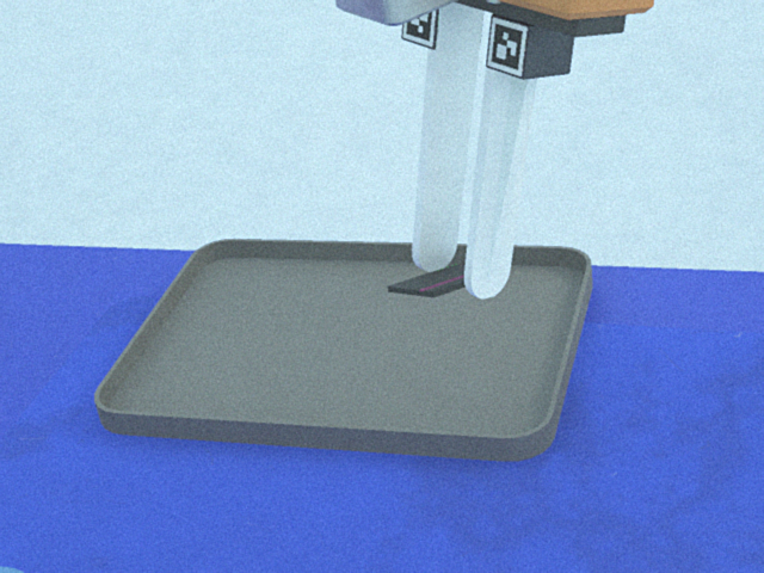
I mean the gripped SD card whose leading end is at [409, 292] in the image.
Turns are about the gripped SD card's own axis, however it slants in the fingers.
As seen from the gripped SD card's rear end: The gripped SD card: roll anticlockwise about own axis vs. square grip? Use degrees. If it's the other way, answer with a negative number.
-15.6

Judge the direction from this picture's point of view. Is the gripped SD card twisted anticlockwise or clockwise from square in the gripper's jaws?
anticlockwise

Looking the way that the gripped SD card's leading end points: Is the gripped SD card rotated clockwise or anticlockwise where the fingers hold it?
clockwise

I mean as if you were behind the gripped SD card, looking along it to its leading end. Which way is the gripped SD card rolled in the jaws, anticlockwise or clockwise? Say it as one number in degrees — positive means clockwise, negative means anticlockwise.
15.6
